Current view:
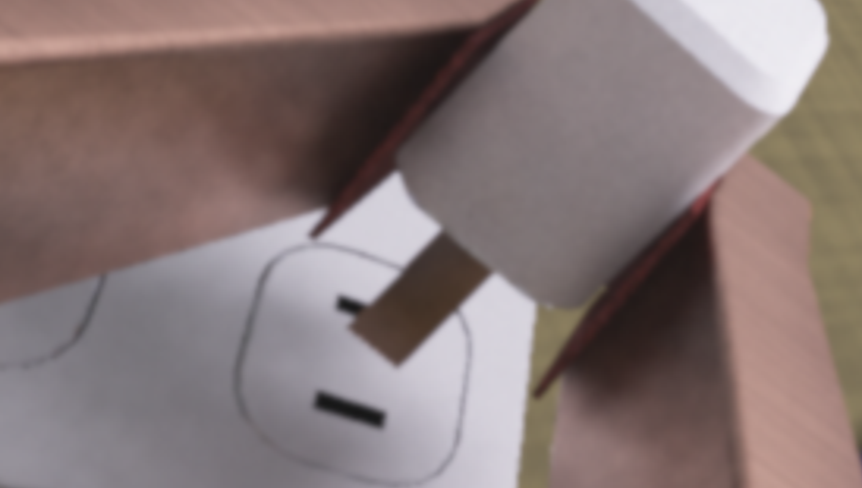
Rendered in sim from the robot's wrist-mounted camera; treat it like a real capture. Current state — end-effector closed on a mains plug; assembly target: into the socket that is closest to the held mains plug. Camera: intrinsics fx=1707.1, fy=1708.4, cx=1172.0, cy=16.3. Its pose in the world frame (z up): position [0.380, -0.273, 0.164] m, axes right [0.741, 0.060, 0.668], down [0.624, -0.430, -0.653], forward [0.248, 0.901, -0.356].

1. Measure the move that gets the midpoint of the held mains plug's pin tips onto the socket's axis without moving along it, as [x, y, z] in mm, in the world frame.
[-0.2, 0.4, 0.0]
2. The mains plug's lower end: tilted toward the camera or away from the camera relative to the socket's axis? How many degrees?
Toward, 7°
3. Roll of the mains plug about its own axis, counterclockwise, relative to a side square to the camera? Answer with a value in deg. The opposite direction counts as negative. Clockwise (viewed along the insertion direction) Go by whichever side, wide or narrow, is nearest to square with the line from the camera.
2
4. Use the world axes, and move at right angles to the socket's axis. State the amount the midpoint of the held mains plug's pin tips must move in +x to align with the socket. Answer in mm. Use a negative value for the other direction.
0
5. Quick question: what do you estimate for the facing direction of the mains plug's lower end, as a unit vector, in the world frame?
[-0.07, -0.11, -0.99]
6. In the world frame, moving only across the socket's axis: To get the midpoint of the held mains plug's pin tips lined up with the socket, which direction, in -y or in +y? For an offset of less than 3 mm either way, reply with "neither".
neither
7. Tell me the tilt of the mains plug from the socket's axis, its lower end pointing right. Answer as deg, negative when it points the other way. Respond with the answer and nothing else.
-4
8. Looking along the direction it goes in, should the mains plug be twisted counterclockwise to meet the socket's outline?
Yes.
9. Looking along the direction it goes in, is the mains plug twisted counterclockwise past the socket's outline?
No.
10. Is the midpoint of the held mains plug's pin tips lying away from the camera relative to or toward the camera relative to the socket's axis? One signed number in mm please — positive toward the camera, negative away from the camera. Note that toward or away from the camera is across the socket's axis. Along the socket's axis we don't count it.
0
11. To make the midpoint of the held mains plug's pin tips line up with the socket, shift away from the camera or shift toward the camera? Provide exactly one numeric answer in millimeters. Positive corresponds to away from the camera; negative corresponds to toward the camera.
0
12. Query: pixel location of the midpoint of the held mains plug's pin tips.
[401, 314]
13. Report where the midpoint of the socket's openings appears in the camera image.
[360, 360]
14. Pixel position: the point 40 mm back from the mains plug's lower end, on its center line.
[662, 54]
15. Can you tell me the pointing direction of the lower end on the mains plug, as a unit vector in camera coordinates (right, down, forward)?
[-0.72, 0.65, 0.23]
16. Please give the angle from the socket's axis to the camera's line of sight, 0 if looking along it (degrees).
44°
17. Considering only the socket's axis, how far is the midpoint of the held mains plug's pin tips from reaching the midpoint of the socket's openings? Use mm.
8 mm
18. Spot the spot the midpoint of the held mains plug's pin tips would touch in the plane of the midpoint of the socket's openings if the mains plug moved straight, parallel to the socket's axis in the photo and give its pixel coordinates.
[360, 363]
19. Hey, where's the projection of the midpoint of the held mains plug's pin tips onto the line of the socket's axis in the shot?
[402, 311]
